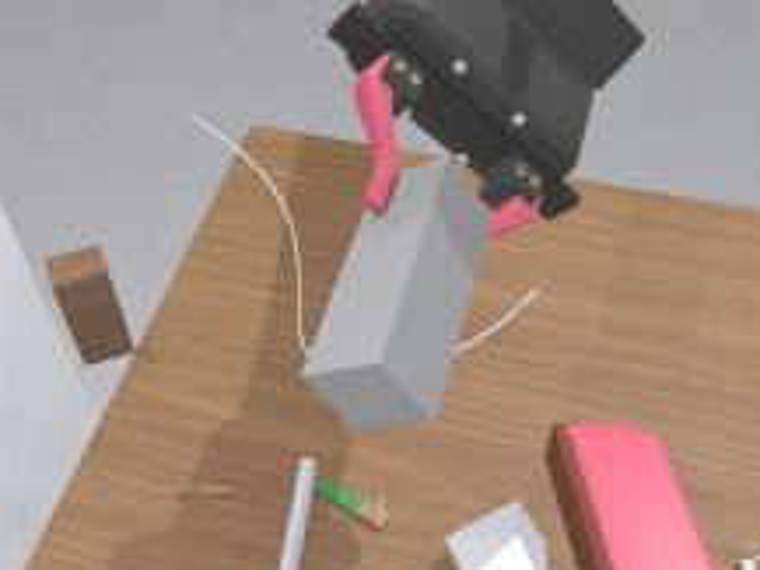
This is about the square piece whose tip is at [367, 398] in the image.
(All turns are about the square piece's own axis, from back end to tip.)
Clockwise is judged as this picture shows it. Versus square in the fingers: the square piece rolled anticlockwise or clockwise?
Clockwise
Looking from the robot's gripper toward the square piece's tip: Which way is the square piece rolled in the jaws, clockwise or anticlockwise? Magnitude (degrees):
17° anticlockwise
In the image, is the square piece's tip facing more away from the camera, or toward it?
Toward
